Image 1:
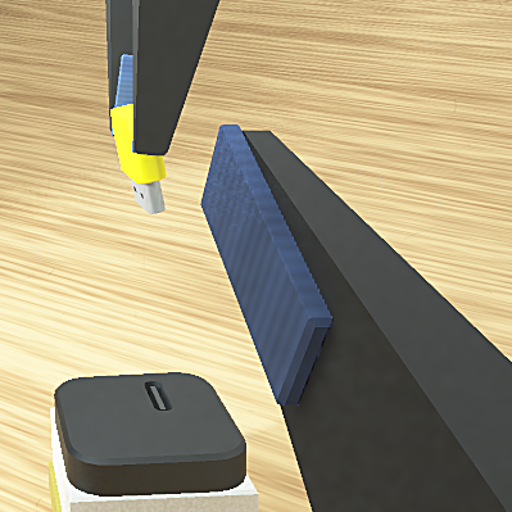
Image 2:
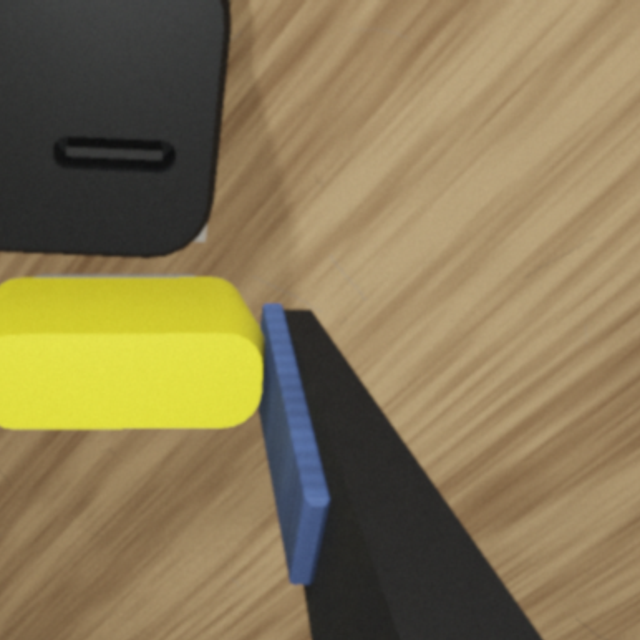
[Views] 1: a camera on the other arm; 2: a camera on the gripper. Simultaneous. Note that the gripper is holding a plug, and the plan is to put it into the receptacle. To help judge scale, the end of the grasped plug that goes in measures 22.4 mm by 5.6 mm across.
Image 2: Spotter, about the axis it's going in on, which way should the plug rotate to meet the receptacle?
Clockwise

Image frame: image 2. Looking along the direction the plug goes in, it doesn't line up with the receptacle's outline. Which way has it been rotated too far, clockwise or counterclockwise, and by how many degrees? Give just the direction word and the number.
counterclockwise 3

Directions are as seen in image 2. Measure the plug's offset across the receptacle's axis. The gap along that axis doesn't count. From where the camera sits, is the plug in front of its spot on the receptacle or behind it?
in front

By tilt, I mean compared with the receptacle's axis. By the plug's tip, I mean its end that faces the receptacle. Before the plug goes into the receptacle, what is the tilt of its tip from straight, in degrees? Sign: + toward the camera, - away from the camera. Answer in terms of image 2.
-10°
